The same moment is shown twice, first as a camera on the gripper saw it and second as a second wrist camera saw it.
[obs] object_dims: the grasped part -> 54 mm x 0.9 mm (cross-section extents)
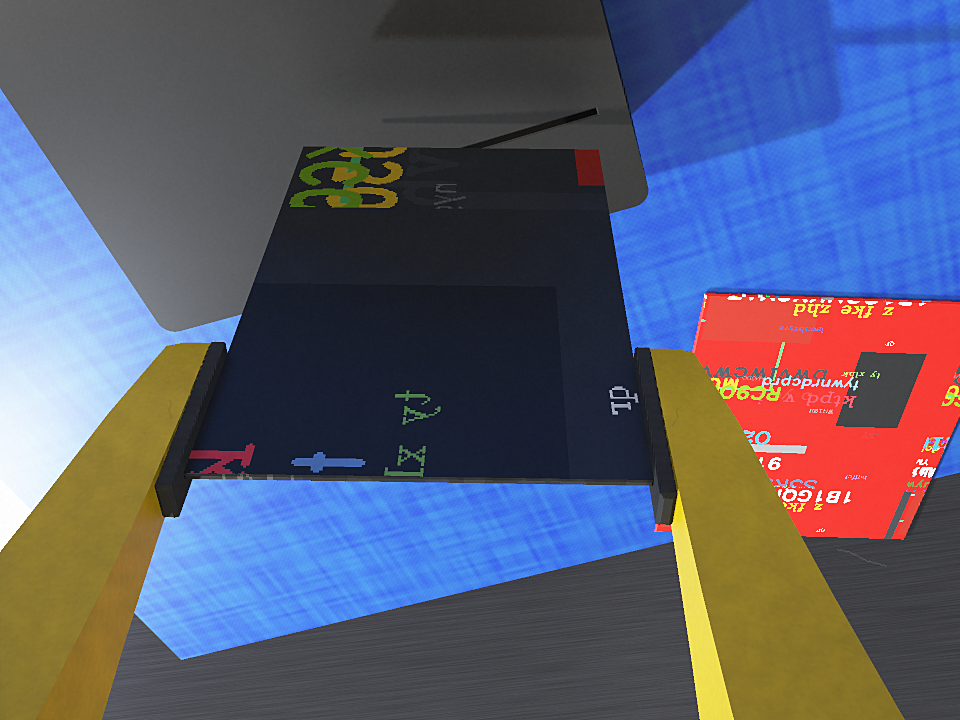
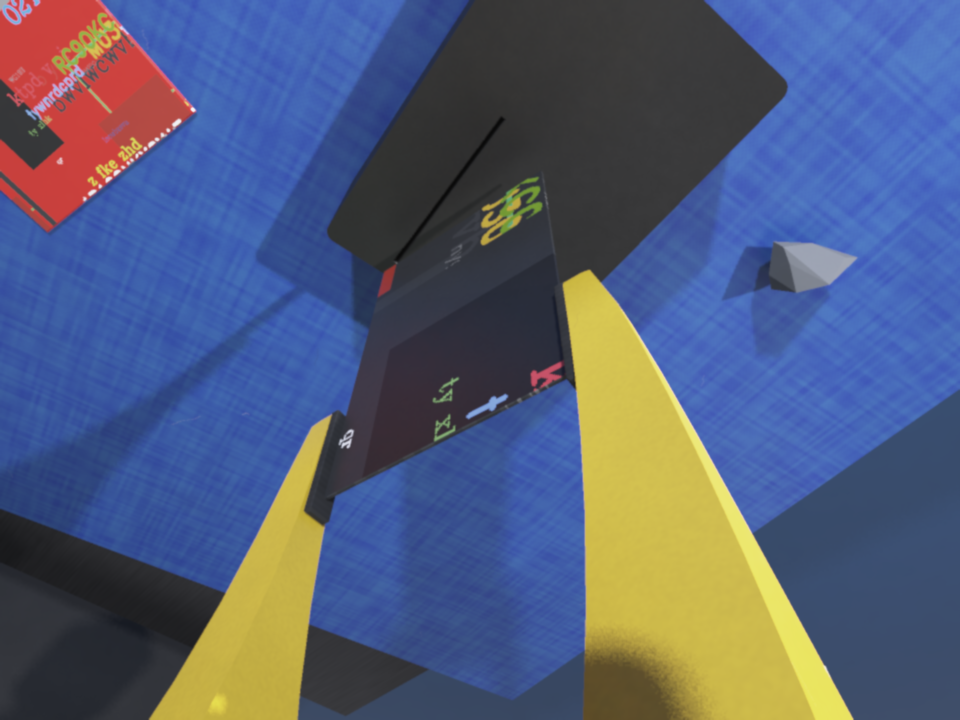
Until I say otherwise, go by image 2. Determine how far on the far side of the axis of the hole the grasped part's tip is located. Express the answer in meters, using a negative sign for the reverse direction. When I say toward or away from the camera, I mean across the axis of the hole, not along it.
0.0030

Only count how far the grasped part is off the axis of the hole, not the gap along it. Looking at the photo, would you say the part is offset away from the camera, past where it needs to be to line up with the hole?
Yes

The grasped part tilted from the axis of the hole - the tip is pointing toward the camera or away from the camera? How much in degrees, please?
toward, 1 deg

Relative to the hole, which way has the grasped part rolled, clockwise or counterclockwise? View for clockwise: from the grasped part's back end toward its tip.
clockwise

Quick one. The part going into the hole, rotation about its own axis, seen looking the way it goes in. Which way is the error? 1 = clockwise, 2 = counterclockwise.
1

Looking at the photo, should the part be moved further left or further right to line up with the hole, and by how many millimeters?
Further left, 5.4 mm

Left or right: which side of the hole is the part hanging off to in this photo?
right
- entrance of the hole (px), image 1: (461, 151)
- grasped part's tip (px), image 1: (450, 149)
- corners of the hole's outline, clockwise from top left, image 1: (337, 185), (590, 110), (592, 116), (339, 190)
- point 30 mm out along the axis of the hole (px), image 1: (456, 233)
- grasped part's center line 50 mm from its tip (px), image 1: (435, 303)
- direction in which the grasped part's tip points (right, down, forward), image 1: [0.02, -0.61, 0.79]
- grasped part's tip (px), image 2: (459, 224)
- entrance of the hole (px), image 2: (445, 195)
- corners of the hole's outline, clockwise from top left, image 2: (498, 120), (502, 123), (399, 260), (395, 258)
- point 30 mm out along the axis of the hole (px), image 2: (435, 241)
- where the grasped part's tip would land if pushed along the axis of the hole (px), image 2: (462, 208)
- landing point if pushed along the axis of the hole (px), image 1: (453, 123)
